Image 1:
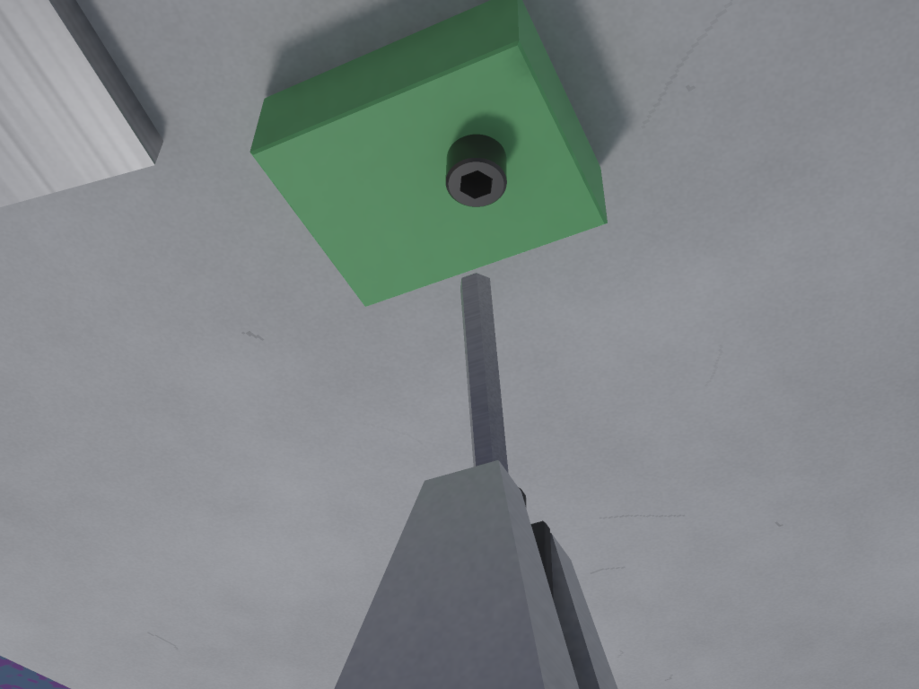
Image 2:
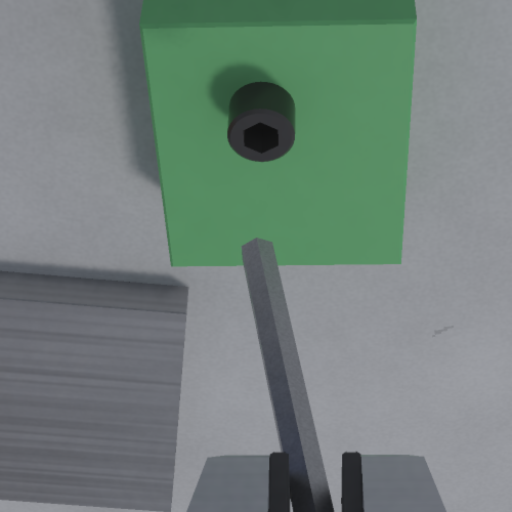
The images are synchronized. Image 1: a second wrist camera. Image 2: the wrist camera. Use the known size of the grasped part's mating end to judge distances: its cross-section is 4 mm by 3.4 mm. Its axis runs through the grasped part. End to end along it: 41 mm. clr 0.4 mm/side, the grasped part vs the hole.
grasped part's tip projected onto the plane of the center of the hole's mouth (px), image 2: (261,138)

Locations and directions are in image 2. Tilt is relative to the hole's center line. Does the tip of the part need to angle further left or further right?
Further right

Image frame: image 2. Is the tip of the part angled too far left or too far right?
Too far left

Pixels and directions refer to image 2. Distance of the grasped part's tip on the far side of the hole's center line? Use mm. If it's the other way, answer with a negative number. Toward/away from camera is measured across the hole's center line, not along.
0.0
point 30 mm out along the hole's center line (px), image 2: (254,321)
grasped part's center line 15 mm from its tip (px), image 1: (483,385)
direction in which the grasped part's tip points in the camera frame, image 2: [-0.15, -0.70, 0.69]
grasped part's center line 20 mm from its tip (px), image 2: (286,388)
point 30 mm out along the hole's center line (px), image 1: (474,345)
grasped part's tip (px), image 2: (256,249)

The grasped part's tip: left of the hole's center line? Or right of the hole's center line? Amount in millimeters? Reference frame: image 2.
0.0 mm
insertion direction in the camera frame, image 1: [0.02, -0.72, 0.70]
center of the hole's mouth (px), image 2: (261,138)
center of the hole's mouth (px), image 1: (476,184)
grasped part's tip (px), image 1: (474,281)

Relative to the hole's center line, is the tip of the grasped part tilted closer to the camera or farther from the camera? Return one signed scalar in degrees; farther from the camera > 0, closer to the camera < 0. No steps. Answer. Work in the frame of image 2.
1

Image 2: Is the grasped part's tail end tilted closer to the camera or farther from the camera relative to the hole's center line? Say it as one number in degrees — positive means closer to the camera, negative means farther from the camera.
1
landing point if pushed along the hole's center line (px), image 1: (476,184)
